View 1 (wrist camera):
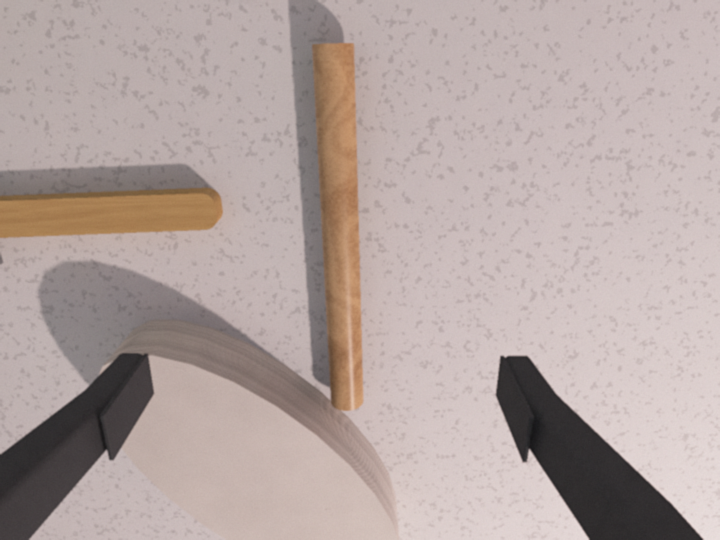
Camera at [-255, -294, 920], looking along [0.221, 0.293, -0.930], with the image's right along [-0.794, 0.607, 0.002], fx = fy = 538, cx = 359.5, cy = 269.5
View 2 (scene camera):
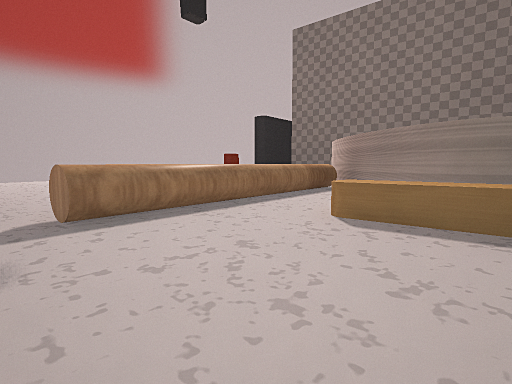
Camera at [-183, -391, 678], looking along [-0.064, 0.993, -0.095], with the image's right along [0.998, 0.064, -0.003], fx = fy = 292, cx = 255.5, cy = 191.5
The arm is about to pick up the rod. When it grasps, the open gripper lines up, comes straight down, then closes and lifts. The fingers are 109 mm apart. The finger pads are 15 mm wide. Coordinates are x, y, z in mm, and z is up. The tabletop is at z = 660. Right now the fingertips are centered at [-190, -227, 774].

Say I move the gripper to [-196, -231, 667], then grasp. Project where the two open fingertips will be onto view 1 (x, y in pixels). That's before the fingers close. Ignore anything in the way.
[231, 244] and [451, 245]

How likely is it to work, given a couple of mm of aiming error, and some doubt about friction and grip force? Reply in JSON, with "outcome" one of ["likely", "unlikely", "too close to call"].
{"outcome": "likely"}
